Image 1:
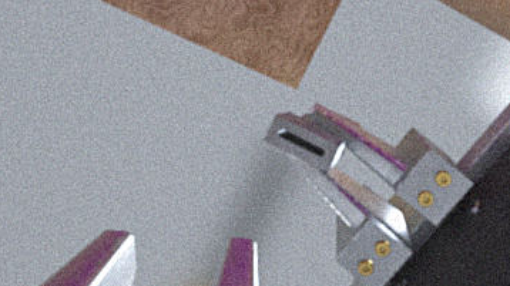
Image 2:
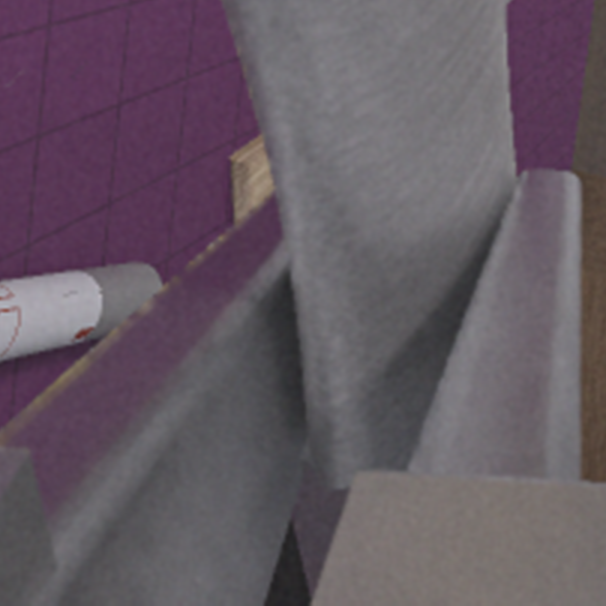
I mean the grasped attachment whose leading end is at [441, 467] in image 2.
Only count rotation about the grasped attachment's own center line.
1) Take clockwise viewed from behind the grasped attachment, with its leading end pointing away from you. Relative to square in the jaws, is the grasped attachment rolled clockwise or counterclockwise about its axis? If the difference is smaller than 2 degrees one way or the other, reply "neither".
Clockwise

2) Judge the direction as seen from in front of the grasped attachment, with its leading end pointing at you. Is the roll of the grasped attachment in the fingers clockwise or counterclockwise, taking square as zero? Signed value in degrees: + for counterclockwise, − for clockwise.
14

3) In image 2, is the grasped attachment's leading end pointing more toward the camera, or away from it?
Away
